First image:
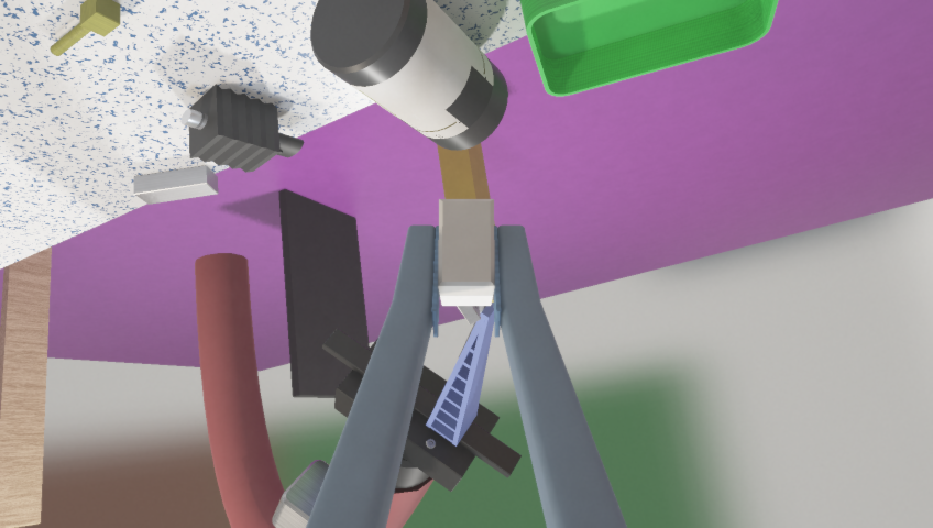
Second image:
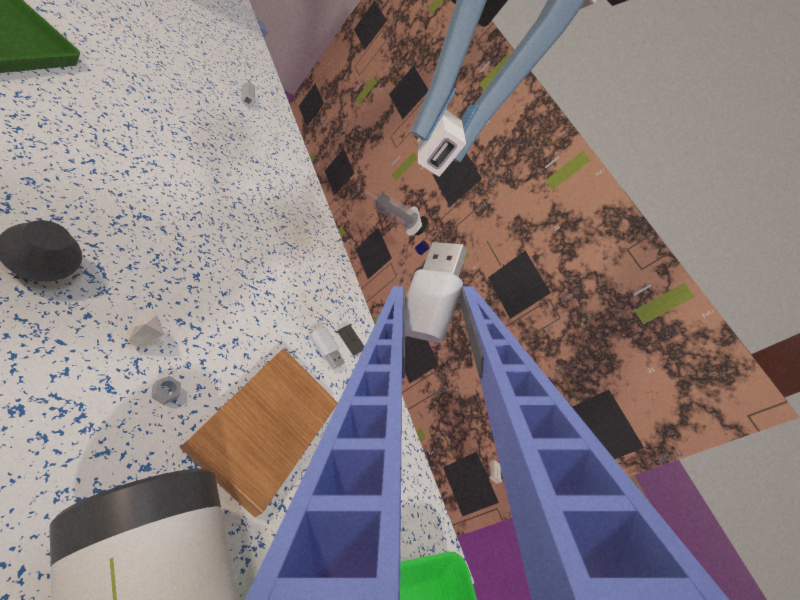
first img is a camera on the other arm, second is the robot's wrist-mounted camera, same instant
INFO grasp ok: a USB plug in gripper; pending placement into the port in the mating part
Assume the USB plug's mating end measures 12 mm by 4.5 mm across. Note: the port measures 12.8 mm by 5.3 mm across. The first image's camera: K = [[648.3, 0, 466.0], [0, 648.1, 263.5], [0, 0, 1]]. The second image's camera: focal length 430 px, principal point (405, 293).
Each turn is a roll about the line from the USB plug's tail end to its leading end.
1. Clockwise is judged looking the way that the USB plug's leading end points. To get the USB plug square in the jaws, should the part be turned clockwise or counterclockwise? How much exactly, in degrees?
28 degrees clockwise

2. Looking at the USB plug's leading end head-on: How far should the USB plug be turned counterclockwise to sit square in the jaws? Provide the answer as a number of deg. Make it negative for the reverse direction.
28

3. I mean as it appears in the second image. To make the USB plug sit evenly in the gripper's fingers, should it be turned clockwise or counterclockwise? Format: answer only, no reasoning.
clockwise

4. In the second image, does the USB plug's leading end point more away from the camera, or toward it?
away

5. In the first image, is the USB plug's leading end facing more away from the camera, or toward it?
toward
